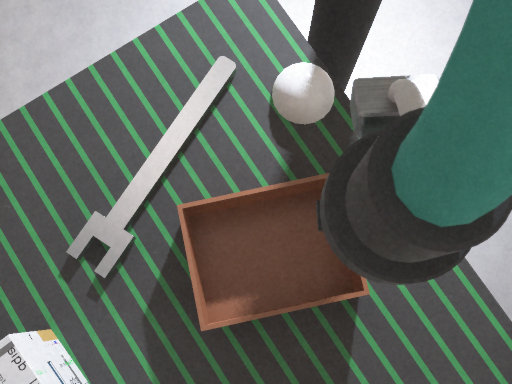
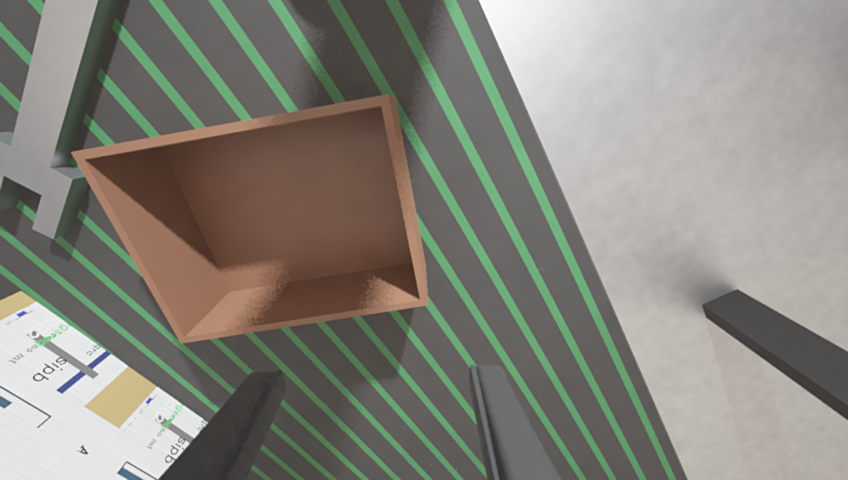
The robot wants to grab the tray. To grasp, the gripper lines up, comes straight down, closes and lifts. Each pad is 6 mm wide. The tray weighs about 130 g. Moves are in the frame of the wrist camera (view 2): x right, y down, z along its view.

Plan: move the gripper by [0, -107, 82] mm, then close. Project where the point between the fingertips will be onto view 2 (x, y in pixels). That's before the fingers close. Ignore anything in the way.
[401, 86]

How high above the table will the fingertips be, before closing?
31 mm

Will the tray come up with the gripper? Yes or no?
No

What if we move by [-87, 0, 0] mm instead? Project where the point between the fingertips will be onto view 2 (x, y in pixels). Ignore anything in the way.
[6, 376]

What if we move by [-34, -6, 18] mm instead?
[268, 329]

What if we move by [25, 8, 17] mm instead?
[473, 377]

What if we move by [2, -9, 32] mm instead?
[396, 308]
